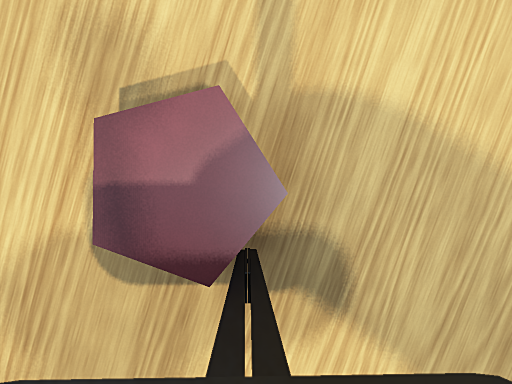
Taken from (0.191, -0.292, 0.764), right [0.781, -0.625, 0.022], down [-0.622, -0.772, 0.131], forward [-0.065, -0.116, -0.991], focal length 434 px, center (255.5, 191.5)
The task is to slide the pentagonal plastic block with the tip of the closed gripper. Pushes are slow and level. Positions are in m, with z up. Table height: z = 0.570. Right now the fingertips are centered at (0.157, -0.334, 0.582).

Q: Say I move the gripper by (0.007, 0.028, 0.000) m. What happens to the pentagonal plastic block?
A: It slides, and turns counterclockwise by about 10° (seen from above).

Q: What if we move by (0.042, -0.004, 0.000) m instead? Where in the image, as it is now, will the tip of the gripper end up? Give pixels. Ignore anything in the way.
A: (330, 208)

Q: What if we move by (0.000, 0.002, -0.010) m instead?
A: (244, 252)
